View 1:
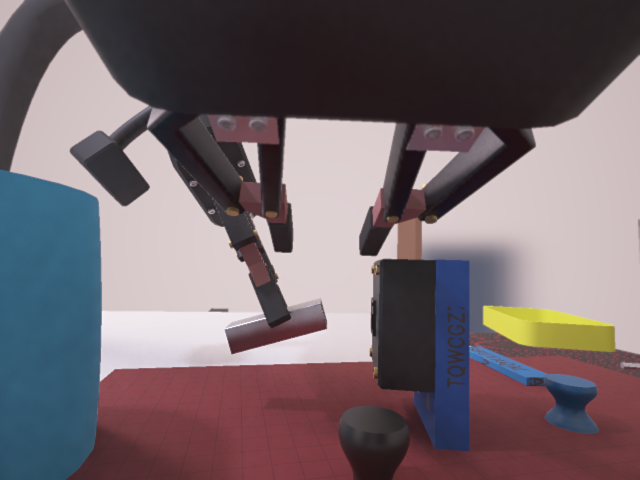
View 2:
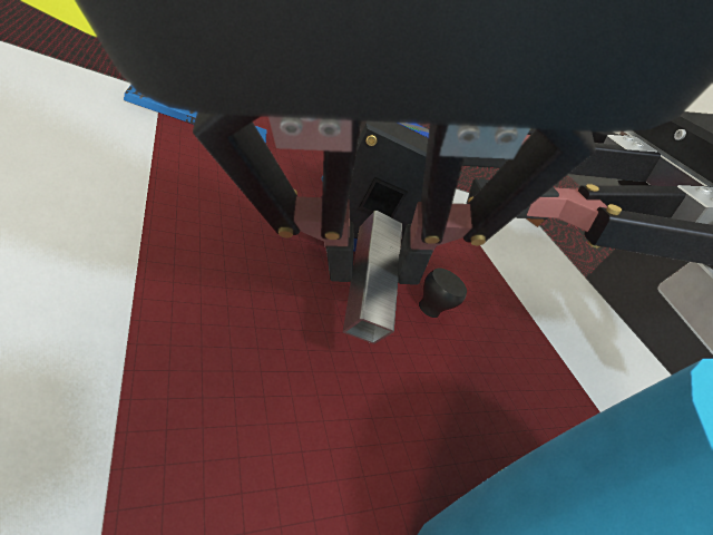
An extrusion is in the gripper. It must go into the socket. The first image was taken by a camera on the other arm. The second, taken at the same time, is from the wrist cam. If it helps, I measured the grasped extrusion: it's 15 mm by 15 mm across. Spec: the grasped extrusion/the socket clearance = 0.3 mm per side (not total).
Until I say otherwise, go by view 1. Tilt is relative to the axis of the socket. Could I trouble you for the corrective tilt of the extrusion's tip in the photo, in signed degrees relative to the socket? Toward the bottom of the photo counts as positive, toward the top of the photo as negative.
+17°
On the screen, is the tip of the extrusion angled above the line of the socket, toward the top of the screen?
Yes
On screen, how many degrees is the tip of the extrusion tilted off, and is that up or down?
17°, up
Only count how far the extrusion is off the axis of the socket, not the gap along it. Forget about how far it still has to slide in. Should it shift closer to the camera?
Yes
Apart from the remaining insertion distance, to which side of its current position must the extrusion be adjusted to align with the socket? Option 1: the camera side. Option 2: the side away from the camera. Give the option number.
1
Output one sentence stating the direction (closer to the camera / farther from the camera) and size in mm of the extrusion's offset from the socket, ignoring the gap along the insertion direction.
The extrusion is 2.1 mm farther from the camera.
